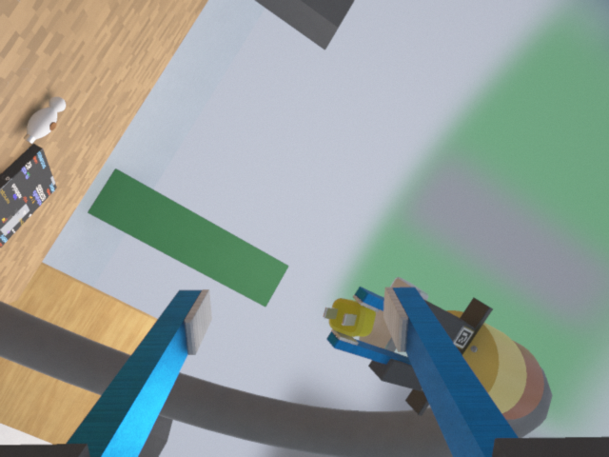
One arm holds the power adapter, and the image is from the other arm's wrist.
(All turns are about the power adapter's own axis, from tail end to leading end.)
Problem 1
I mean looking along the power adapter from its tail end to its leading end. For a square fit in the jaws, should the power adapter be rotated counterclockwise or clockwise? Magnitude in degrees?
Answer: Counterclockwise, 18.9°
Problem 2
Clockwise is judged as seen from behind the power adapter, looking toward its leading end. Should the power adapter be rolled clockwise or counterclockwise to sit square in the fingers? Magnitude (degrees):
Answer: Counterclockwise, 18.9°
